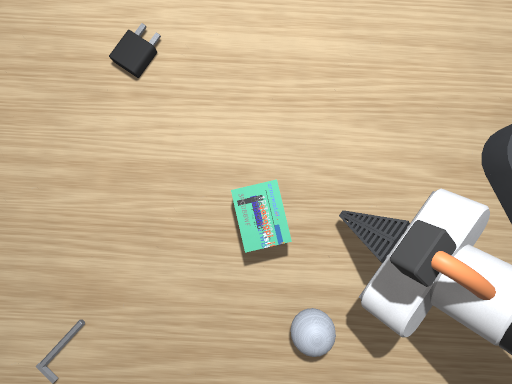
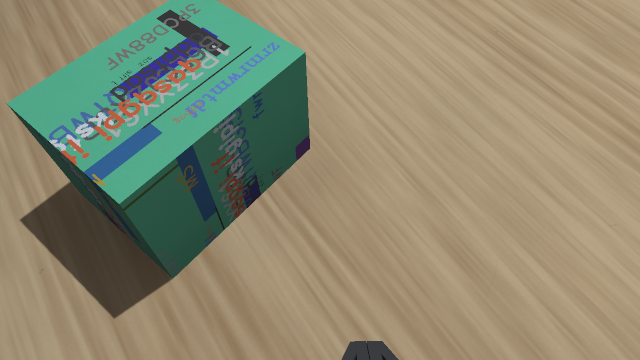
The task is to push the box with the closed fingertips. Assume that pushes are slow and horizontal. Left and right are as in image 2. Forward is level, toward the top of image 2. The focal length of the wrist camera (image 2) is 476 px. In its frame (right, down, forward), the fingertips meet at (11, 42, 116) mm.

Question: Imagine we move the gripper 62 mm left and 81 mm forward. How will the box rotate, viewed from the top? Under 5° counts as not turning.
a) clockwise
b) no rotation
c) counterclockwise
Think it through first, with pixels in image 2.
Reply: The push goes from (366, 353) to (169, 107).
In image 2, it goes mostly up.
The center of mass is at (182, 129). Projected to the push's height, it's at (180, 124).
The push's line passes through the center of mass.
Pushing up, through the center of mass, slides it with almost no turn.
Answer: b
